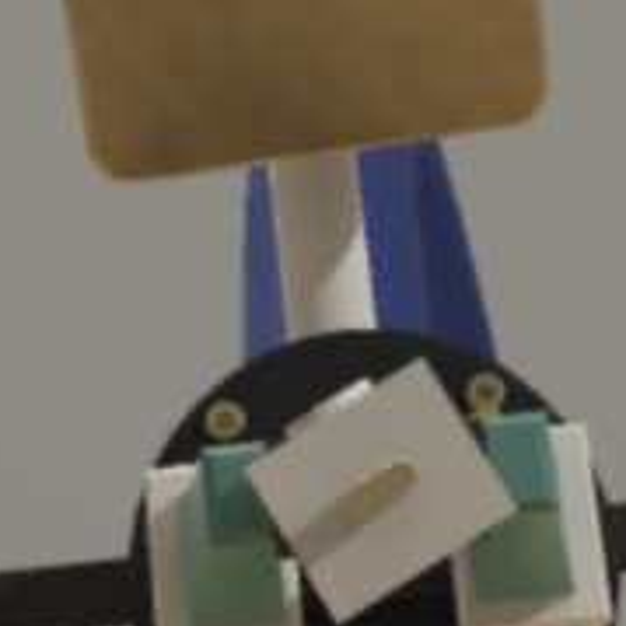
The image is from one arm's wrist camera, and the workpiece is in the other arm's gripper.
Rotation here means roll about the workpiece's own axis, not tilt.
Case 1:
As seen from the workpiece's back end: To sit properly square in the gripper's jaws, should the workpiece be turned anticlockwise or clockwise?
Anticlockwise
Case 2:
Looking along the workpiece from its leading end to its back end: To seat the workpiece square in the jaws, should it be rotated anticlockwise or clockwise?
Clockwise
